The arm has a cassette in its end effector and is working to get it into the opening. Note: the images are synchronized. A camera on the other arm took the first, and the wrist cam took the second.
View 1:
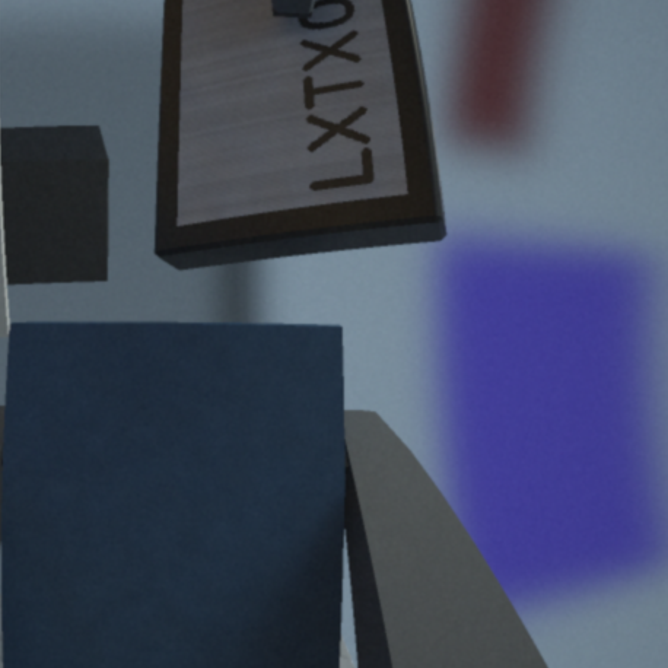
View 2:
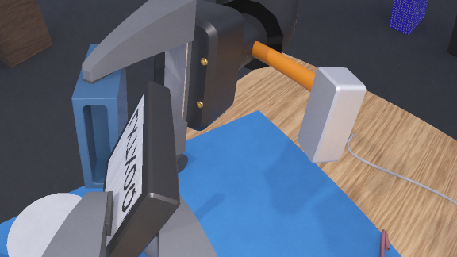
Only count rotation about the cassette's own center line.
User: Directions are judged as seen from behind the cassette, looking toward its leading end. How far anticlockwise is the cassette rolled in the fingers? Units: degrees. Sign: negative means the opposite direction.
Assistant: -25

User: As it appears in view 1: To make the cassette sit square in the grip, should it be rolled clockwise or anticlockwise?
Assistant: clockwise

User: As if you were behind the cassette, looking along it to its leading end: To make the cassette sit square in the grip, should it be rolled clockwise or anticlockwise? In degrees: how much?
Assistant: anticlockwise, 25°

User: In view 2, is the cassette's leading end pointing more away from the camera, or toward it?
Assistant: away

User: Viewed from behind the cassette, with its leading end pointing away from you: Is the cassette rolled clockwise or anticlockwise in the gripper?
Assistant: clockwise
